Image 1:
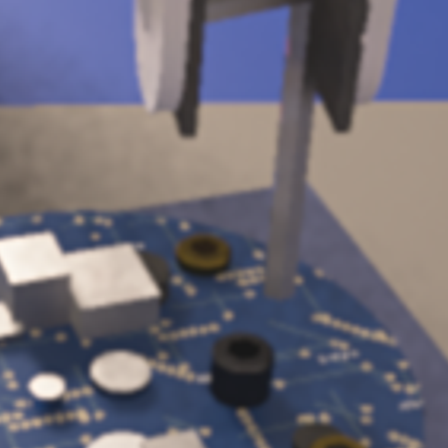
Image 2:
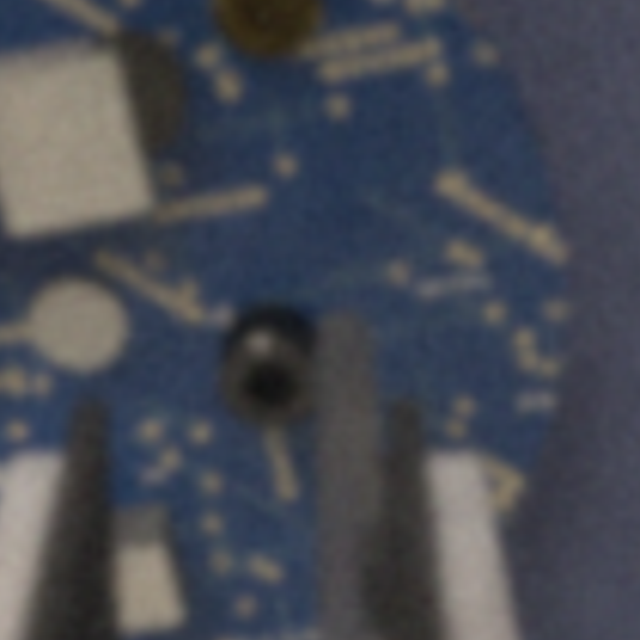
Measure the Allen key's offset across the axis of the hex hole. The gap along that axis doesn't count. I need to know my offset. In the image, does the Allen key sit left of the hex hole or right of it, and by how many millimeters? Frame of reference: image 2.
Right of it, 4.7 mm

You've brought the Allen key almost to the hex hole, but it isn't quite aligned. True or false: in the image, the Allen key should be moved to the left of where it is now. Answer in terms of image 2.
True

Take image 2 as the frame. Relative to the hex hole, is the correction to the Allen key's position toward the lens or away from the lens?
Away from the lens

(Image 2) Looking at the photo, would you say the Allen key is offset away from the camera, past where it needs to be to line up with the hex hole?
No

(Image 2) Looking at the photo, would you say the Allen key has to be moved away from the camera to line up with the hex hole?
Yes
